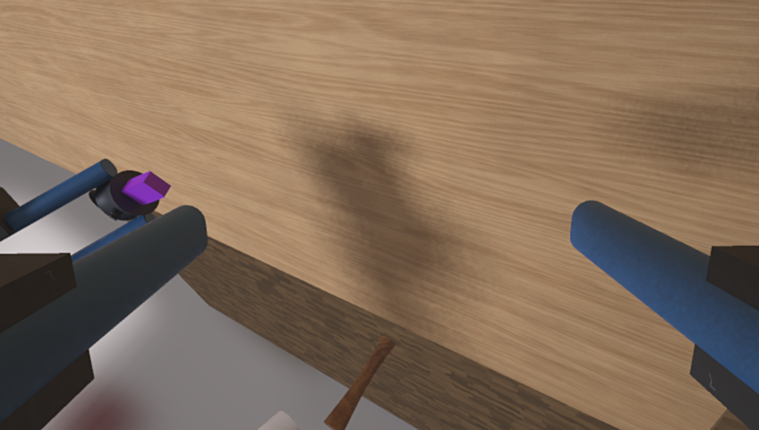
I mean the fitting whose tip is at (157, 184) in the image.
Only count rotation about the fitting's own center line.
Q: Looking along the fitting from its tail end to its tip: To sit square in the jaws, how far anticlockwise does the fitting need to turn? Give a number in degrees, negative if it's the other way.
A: 20

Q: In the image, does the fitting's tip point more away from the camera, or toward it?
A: Toward
